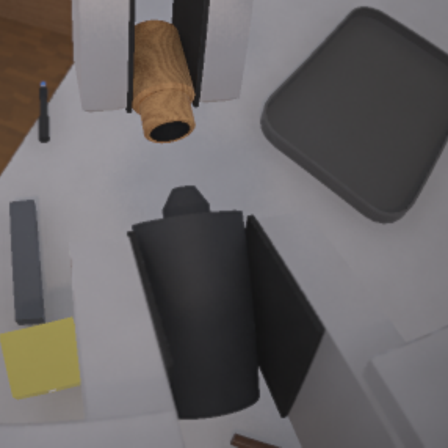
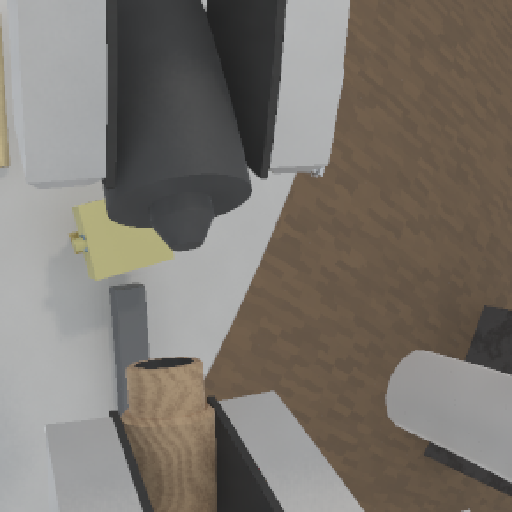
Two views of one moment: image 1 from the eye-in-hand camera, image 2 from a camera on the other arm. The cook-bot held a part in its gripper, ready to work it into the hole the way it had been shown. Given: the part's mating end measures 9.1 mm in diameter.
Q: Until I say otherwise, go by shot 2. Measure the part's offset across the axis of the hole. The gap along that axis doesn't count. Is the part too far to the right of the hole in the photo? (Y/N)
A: Y
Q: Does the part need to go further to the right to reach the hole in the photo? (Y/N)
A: N
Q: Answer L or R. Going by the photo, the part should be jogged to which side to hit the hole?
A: L
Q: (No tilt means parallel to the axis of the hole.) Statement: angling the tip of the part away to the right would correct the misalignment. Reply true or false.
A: false
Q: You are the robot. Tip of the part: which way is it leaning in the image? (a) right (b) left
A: a
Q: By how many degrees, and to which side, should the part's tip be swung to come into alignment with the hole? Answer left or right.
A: 2 degrees, left
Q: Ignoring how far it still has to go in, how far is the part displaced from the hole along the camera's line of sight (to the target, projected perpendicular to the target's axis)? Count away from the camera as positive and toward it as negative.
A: -8.0 mm
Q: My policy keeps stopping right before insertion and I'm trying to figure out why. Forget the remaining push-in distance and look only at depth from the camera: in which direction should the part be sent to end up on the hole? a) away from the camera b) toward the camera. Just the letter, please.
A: a
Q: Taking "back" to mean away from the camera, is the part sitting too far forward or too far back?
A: too far forward
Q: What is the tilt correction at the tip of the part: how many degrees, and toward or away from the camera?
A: 12° away from the camera
